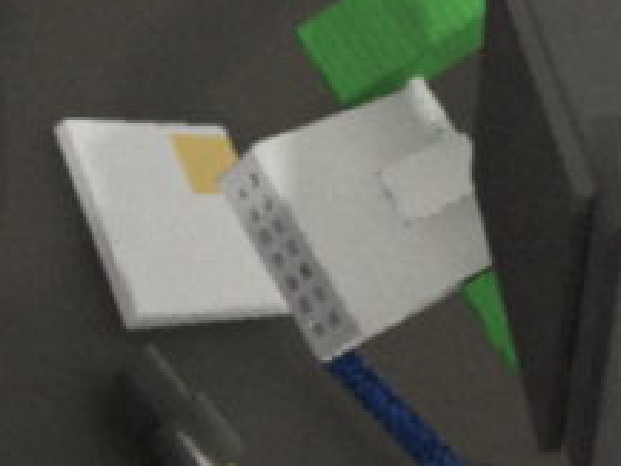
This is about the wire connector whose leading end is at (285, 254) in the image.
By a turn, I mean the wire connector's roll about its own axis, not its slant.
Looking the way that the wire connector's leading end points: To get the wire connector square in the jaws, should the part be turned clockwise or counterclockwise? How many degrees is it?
Clockwise, 1°
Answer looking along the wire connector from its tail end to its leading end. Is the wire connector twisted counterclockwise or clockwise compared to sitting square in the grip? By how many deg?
Counterclockwise, 1°
